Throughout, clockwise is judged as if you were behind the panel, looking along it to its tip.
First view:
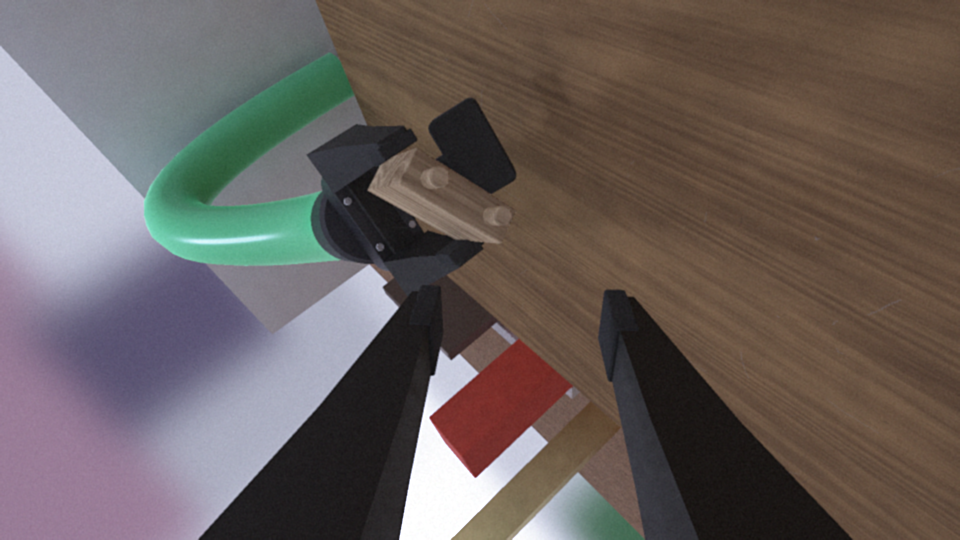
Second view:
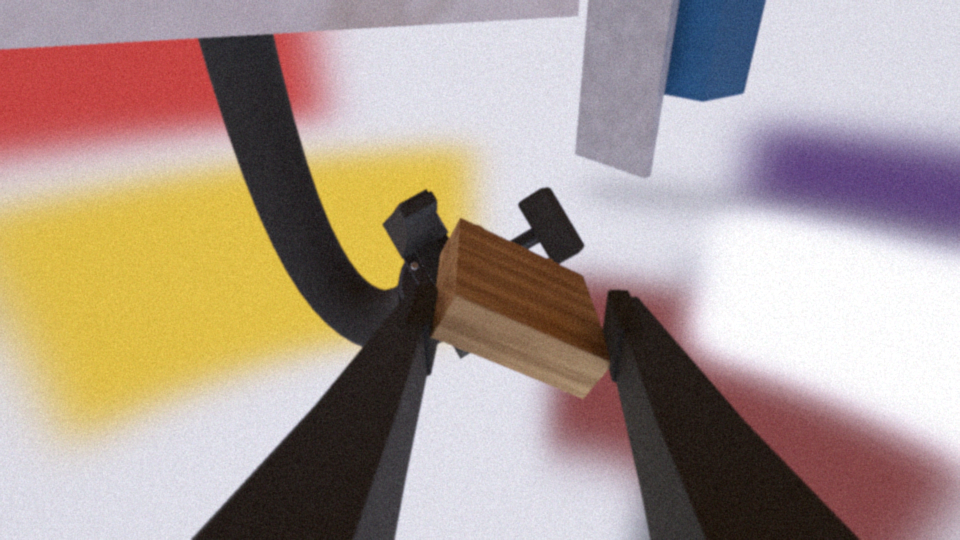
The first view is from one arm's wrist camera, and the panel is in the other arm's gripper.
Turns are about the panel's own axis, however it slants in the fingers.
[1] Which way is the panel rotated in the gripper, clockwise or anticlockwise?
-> clockwise

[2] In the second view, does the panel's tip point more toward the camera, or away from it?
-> away

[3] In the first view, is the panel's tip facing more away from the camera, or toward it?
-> toward

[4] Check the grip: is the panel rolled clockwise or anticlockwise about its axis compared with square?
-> clockwise
